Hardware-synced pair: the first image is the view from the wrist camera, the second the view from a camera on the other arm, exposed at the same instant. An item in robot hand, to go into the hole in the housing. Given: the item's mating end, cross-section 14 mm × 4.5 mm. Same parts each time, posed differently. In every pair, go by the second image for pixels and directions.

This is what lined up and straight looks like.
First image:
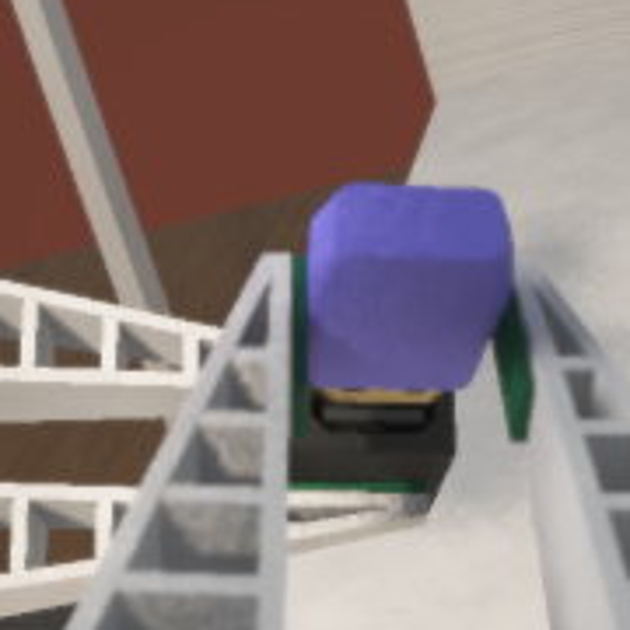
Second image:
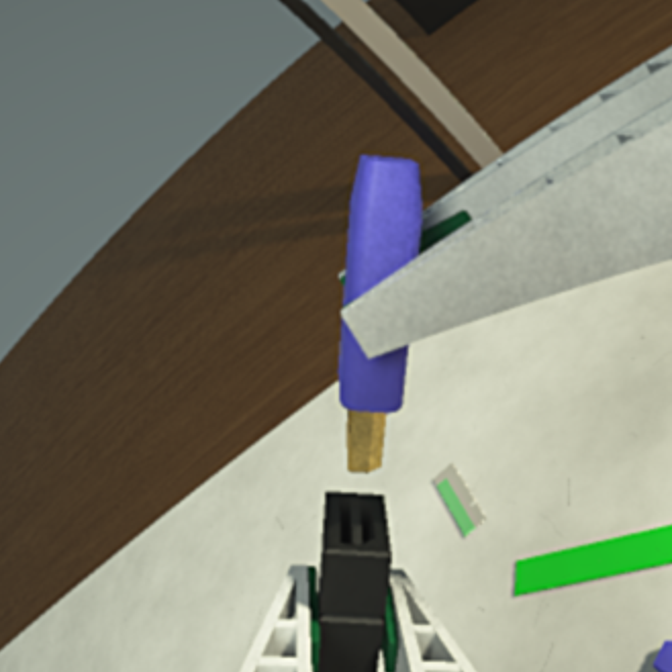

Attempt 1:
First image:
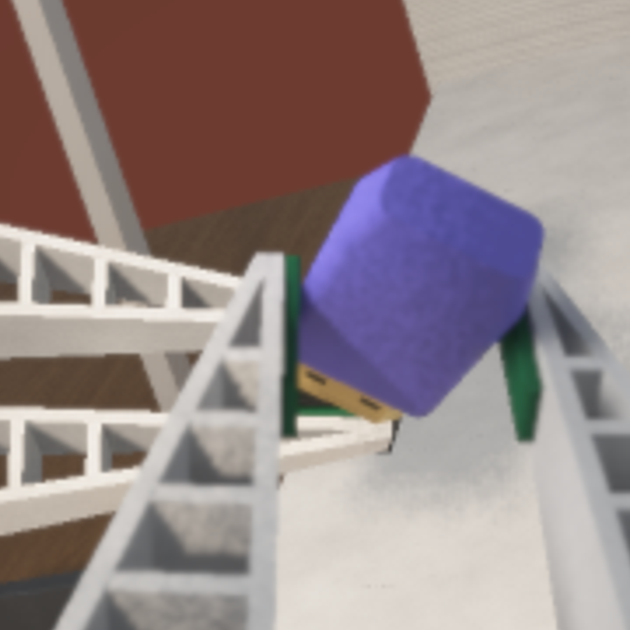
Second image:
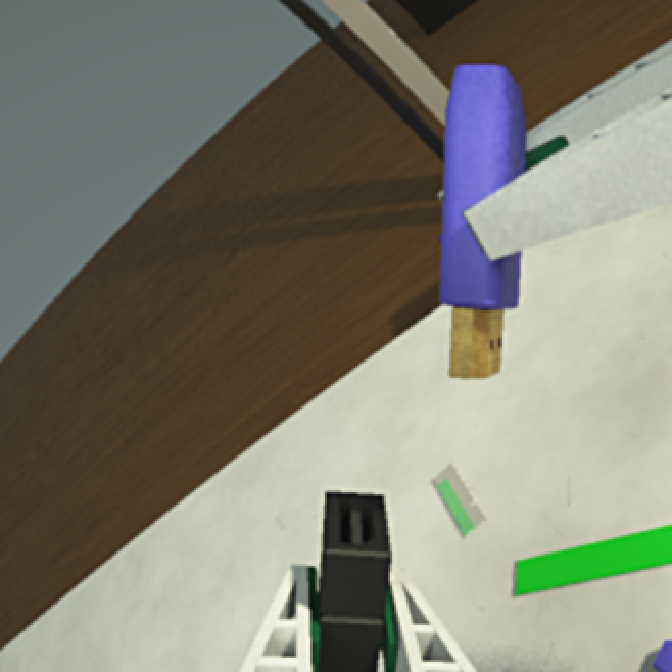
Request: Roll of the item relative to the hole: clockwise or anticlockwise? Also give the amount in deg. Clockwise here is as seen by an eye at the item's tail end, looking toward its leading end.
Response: 22.0° clockwise

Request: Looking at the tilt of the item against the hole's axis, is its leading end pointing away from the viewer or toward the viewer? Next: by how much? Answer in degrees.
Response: 11.0° toward

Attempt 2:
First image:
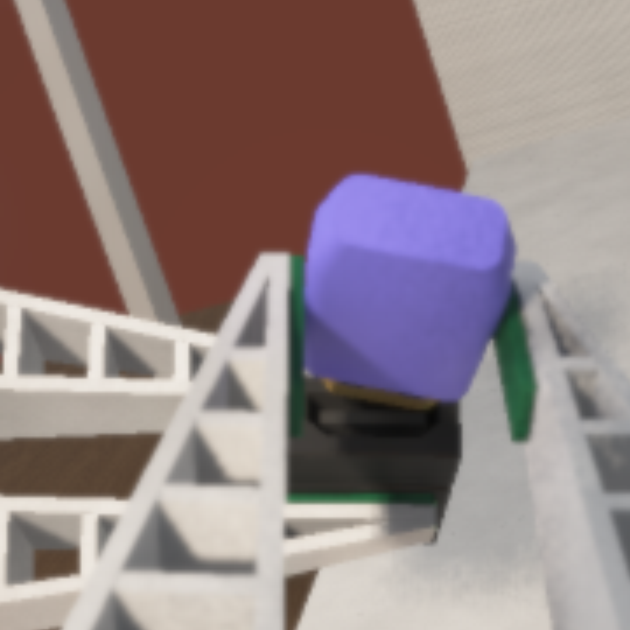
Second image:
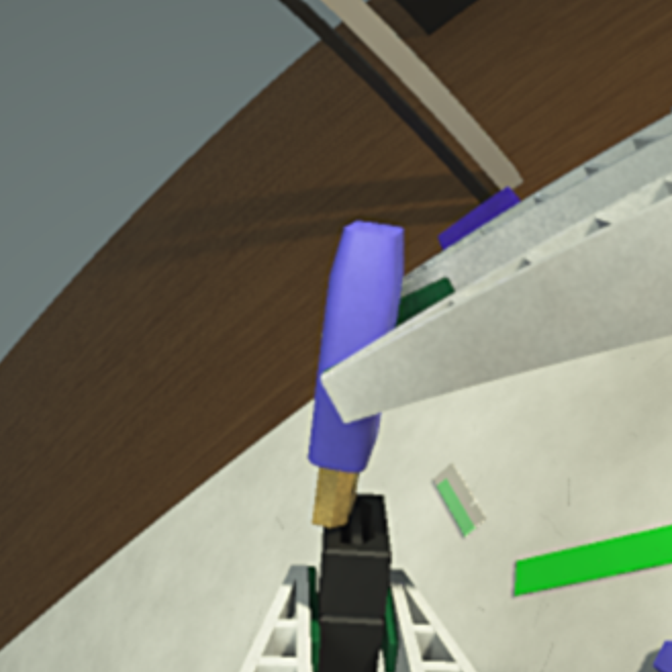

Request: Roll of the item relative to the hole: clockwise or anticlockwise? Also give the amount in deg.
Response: 9.7° clockwise

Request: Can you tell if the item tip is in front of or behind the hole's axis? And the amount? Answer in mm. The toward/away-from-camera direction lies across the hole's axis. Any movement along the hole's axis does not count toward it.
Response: 1 mm behind

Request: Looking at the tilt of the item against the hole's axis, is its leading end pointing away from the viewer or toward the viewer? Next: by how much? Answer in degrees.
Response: 2.0° toward

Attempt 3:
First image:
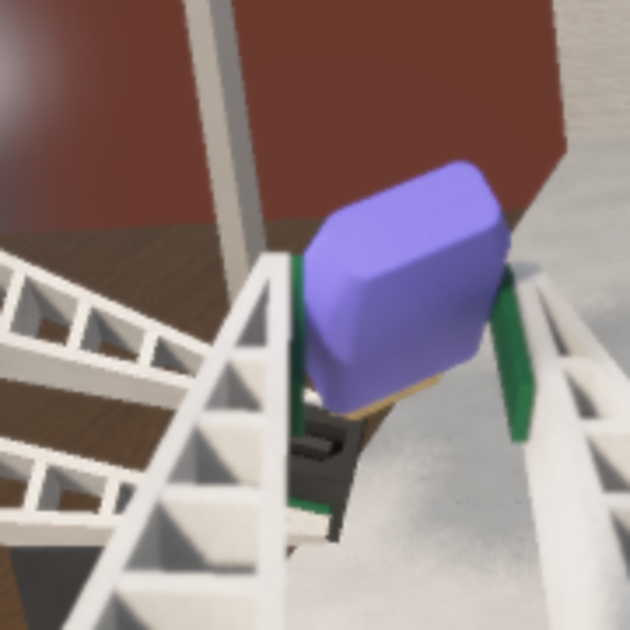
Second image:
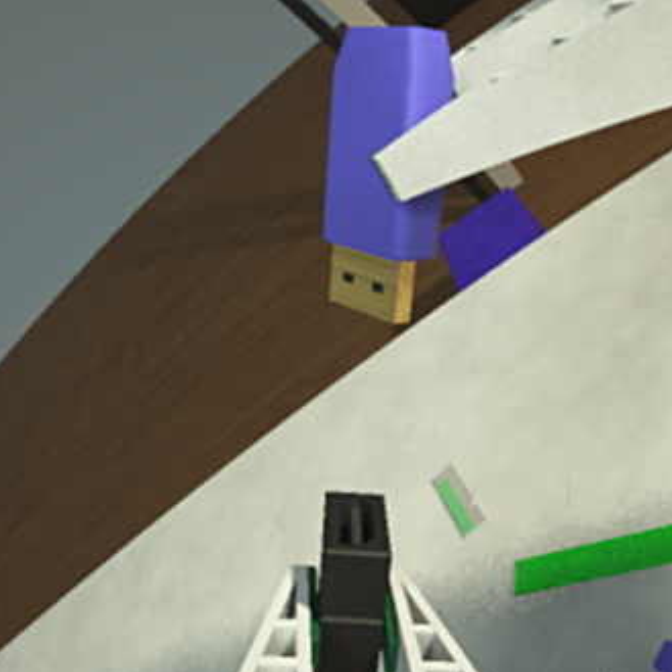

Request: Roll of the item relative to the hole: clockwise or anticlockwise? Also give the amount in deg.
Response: 38.4° anticlockwise

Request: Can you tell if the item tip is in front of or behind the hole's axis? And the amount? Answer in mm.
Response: 11 mm behind

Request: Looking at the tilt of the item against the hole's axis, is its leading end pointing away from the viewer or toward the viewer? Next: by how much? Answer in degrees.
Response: 1.8° away

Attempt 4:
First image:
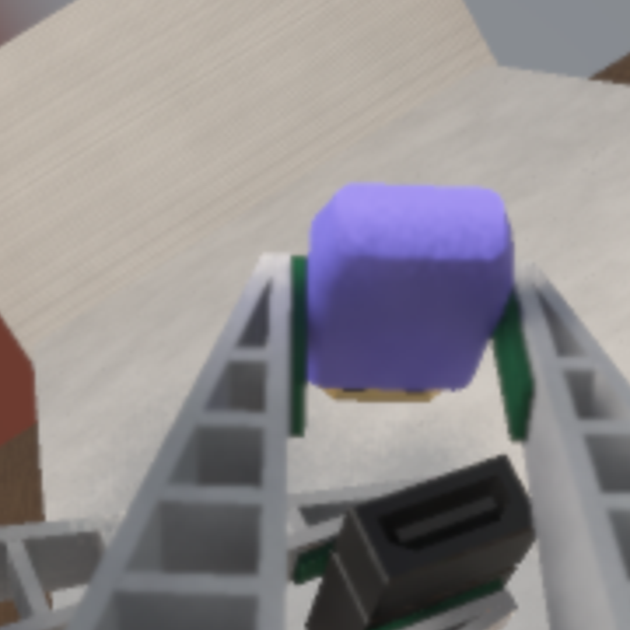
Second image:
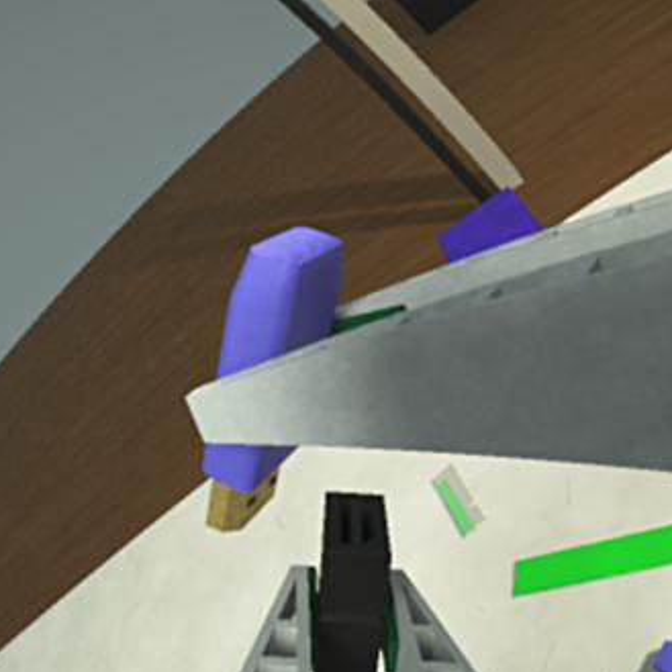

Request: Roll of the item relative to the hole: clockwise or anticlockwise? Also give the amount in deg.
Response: 23.7° clockwise

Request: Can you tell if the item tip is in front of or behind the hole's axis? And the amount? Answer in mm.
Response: 0 mm

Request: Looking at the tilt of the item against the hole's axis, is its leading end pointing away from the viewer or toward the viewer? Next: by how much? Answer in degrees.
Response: 10.4° away

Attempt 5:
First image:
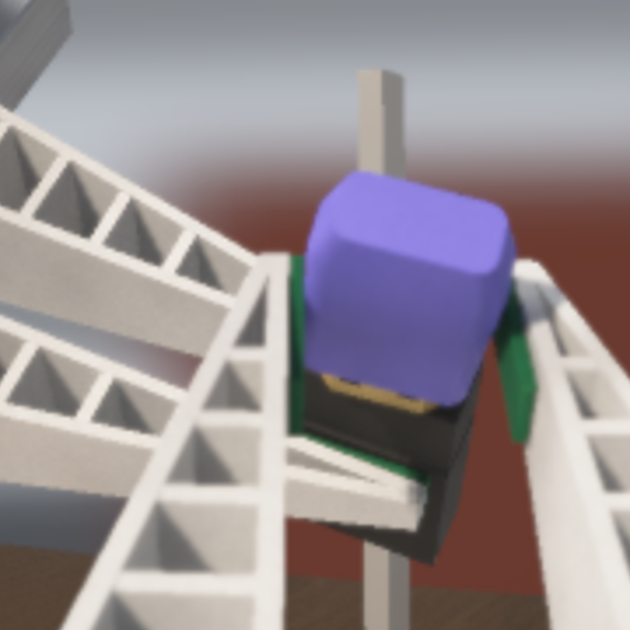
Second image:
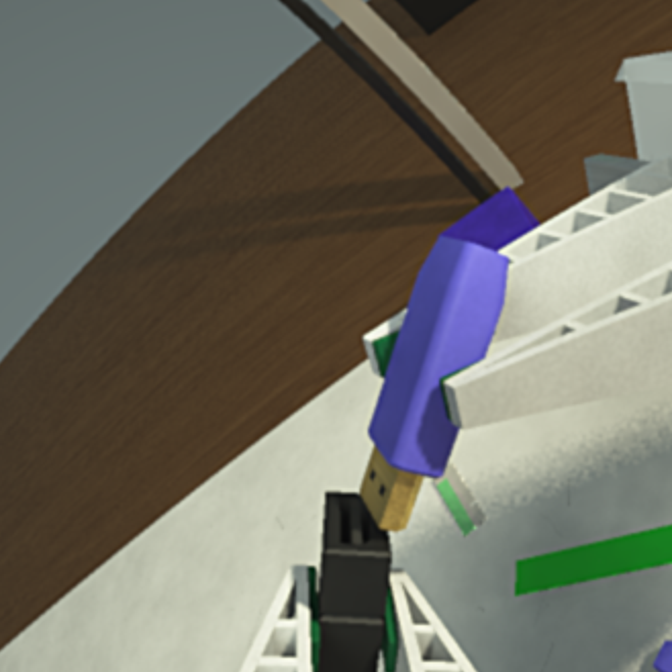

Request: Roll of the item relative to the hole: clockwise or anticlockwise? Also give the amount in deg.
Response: 8.7° anticlockwise

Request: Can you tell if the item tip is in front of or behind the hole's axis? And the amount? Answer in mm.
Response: 1 mm behind

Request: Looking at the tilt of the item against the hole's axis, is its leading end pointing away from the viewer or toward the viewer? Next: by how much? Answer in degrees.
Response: 9.0° toward
